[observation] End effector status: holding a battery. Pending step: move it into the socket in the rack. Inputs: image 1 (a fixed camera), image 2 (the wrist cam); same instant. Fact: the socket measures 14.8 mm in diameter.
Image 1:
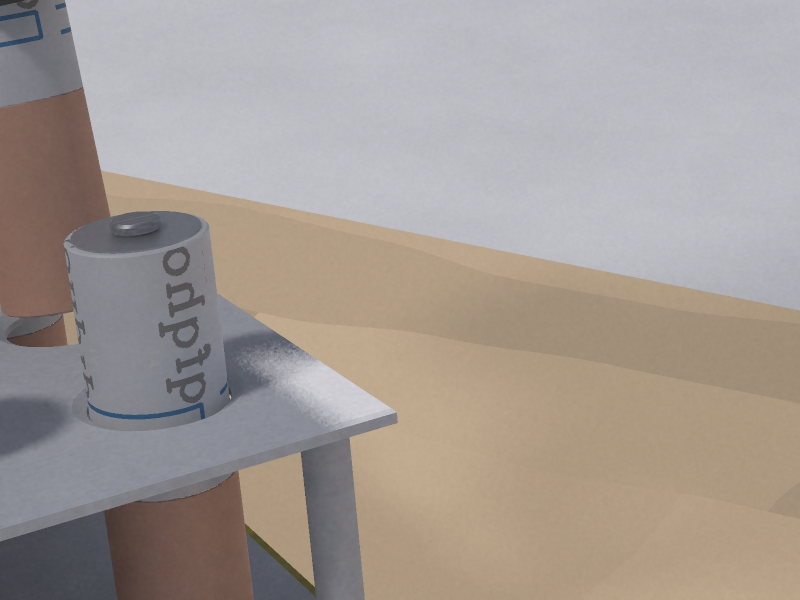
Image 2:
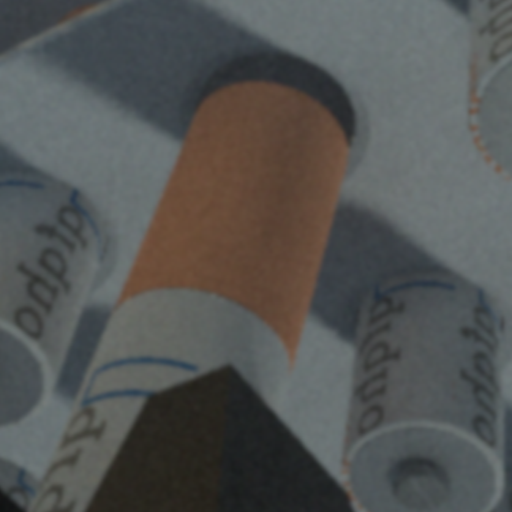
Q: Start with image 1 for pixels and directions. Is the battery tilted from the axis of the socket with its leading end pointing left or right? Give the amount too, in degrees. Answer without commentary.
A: 4° right
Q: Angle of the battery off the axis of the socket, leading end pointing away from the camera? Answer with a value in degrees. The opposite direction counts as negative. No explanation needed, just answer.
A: -7
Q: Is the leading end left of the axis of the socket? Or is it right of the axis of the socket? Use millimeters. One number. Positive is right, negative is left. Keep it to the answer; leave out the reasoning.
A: -0.1
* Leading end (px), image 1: (64, 301)
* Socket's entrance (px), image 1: (68, 318)
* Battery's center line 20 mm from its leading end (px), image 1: (27, 131)
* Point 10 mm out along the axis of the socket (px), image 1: (56, 236)
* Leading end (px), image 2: (270, 141)
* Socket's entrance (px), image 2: (274, 125)
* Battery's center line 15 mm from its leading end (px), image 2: (228, 266)
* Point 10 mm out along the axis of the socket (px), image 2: (258, 195)
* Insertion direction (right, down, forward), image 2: [0.07, -0.46, 0.88]
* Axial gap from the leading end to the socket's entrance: 2.2 mm
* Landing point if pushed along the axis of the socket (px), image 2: (273, 126)
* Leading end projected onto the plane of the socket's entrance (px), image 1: (67, 318)
